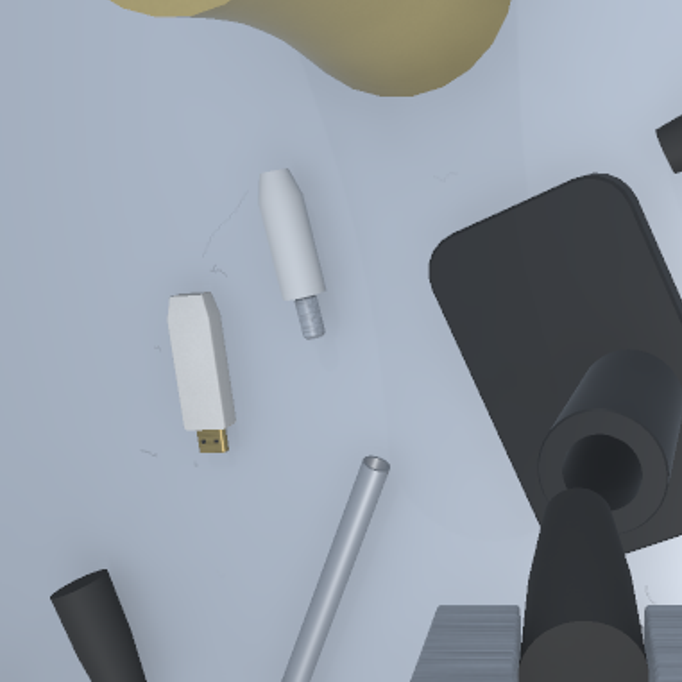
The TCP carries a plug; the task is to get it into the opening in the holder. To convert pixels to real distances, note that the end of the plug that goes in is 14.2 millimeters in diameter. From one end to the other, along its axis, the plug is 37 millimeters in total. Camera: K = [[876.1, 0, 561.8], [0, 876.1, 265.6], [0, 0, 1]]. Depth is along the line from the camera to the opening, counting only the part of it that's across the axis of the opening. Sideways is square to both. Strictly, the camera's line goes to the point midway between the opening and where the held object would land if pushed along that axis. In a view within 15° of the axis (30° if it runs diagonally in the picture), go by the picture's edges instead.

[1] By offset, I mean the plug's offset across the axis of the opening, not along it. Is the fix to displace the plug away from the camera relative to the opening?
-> Yes
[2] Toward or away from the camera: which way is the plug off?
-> Toward the camera
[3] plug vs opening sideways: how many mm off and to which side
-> 0.8 mm, left
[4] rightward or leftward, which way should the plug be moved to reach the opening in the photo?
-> rightward
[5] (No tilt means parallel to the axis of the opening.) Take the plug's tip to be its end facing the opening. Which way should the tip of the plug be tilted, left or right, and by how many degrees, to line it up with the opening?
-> Right, 11.7 degrees
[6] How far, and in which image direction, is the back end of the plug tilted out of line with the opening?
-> 11.7° to the right
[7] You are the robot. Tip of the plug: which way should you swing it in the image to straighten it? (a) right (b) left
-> a
